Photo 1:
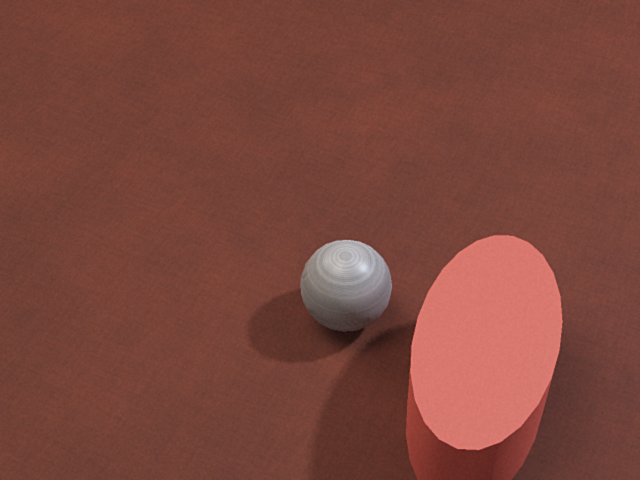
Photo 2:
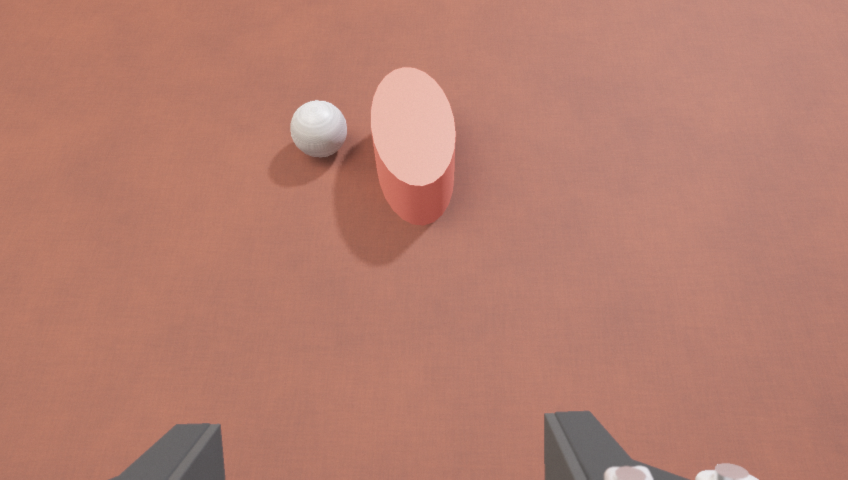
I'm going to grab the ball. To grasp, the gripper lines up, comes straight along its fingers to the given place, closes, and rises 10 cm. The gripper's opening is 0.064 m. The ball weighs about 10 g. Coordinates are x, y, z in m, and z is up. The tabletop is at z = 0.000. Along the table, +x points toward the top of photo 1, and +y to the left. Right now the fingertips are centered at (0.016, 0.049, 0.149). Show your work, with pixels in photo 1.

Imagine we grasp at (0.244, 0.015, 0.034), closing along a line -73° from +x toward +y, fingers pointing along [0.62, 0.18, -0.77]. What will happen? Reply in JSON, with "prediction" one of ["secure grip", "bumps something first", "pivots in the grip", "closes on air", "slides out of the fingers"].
Open fingertips: (240, 244) and (417, 202)
Their height above the table: 0.034 m
Way in: clear.
The fingers overlap it by 0.006 m from their tips.
They meet a corner or a slope.
That's too steep for friction to hold.
Answer: {"prediction": "slides out of the fingers"}
